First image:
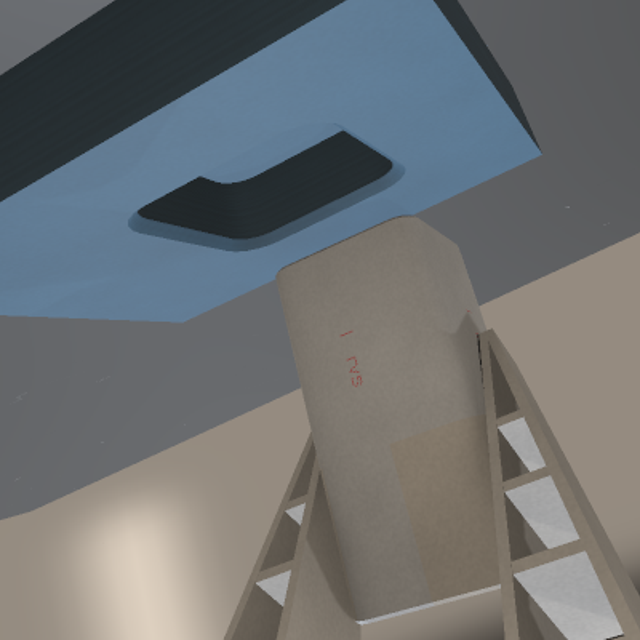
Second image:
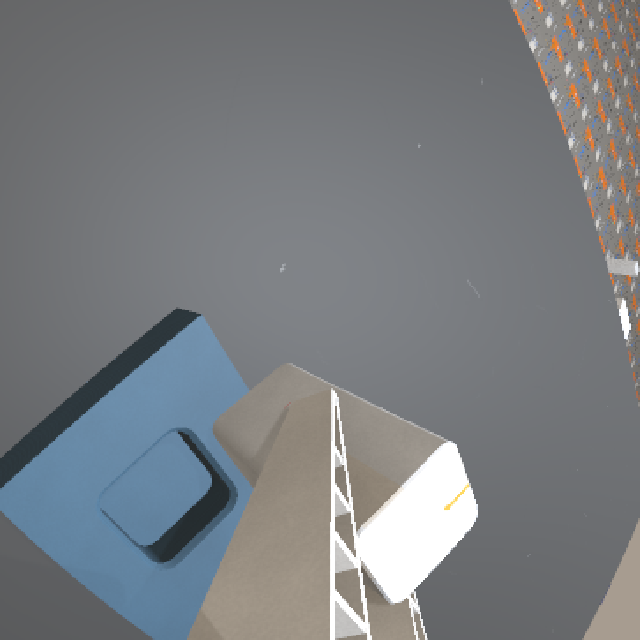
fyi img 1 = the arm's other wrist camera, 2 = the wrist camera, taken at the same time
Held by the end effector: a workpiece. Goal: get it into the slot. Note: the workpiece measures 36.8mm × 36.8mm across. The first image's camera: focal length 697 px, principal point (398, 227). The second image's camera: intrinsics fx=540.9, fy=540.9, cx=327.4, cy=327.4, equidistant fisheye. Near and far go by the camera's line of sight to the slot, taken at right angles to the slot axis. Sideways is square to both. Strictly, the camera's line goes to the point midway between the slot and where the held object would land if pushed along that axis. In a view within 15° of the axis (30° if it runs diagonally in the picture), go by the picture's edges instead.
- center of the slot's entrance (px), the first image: (277, 197)
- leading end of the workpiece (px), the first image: (370, 259)
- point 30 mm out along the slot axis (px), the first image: (326, 349)
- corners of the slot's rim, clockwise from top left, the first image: (123, 223), (315, 121), (405, 176), (251, 250)
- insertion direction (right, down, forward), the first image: [-0.33, -0.90, 0.28]
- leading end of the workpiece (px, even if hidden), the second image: (272, 428)
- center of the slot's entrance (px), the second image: (171, 502)
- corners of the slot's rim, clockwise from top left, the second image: (94, 505), (181, 425), (238, 498), (163, 572)
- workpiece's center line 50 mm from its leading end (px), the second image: (364, 490)
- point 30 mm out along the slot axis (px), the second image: (215, 542)
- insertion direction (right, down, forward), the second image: [-0.66, -0.14, 0.74]
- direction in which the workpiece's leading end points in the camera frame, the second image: [-0.59, -0.22, 0.78]
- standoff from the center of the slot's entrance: 0.0065 m
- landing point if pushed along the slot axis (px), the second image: (262, 423)
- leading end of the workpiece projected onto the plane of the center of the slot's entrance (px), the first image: (362, 235)
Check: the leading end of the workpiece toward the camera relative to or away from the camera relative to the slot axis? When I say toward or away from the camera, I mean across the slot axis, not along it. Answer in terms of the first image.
away
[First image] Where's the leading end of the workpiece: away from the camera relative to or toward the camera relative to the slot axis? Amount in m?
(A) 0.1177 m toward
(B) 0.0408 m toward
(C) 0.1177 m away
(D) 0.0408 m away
D
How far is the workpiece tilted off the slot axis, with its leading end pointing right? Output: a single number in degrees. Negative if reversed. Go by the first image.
3
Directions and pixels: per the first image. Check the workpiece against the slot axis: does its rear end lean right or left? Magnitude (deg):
left, 3°
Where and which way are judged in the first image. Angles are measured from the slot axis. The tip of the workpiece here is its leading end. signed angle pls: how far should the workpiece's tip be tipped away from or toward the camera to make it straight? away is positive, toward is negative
-5°
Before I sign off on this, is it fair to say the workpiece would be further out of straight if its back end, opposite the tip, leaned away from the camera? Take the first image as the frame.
No
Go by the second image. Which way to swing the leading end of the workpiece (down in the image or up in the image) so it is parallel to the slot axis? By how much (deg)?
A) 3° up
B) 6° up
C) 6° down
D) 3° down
C
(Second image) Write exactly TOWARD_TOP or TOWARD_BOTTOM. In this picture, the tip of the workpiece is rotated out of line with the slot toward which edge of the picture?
TOWARD_TOP
